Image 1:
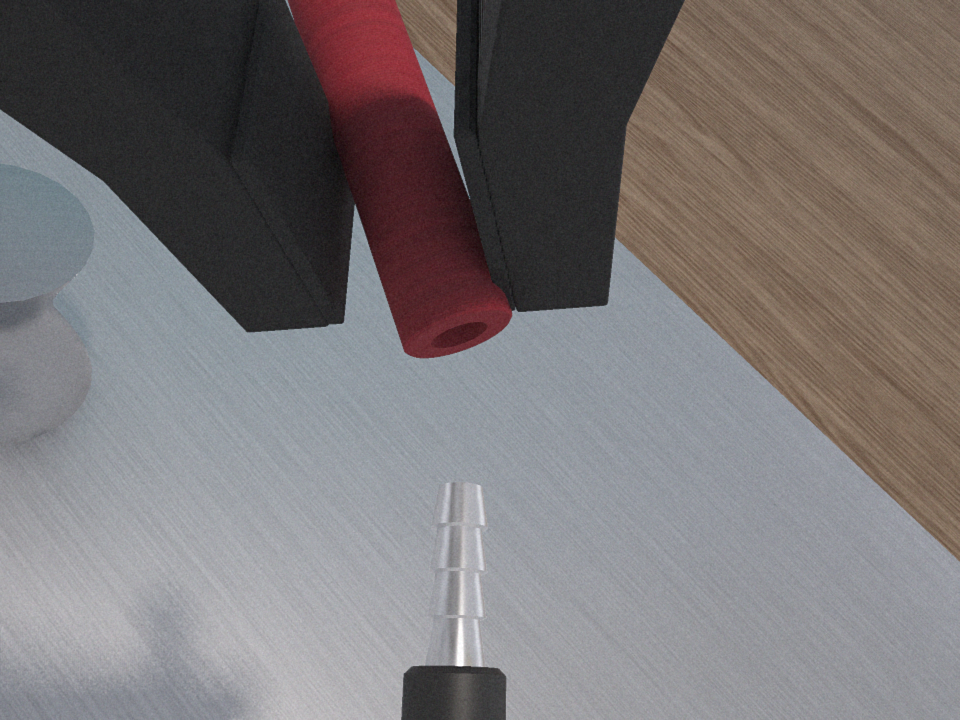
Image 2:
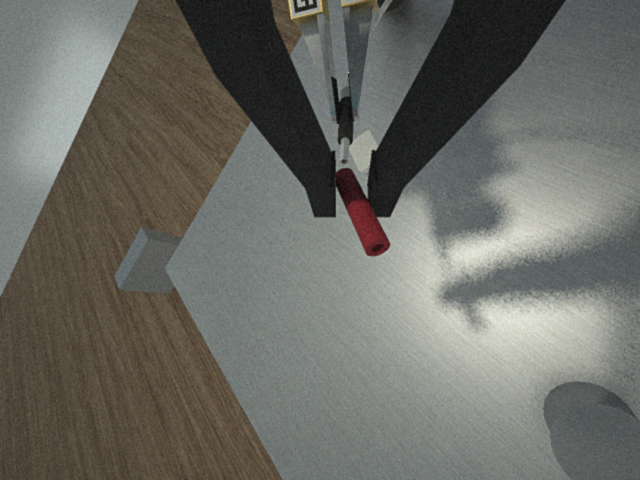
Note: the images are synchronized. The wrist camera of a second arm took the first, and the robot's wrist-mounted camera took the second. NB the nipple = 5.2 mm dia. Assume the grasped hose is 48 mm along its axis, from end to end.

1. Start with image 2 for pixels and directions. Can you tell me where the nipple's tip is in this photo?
[344, 161]
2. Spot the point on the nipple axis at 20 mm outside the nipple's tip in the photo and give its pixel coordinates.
[343, 190]
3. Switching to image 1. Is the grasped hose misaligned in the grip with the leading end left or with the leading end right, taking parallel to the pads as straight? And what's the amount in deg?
17 deg right
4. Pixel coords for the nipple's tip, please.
[460, 487]
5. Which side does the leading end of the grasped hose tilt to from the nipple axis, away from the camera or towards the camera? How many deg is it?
4 deg away
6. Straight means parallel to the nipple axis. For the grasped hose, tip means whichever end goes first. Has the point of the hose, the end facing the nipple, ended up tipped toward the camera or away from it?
Away from it
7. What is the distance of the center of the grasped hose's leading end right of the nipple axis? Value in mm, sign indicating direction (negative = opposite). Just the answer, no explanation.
-0.6
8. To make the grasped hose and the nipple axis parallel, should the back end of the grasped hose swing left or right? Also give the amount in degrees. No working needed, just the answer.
20 deg right
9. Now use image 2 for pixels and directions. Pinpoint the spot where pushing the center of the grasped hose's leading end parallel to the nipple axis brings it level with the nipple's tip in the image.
[344, 156]
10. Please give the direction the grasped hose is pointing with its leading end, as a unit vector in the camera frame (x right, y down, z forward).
[-0.25, -0.76, 0.60]
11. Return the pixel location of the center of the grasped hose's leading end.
[343, 176]
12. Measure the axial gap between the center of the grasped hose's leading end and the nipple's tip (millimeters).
13.8
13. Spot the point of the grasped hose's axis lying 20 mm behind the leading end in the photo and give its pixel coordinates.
[356, 202]
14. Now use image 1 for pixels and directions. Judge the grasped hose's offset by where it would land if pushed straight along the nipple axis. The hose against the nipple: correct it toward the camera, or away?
away
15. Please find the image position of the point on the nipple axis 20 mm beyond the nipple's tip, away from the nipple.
[466, 292]
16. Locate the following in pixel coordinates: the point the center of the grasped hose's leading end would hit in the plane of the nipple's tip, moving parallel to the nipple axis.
[454, 478]
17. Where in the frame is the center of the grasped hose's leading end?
[459, 335]
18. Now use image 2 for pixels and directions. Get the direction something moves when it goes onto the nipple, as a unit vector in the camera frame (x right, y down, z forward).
[0.07, -0.87, 0.49]
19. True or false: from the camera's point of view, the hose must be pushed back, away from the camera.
True
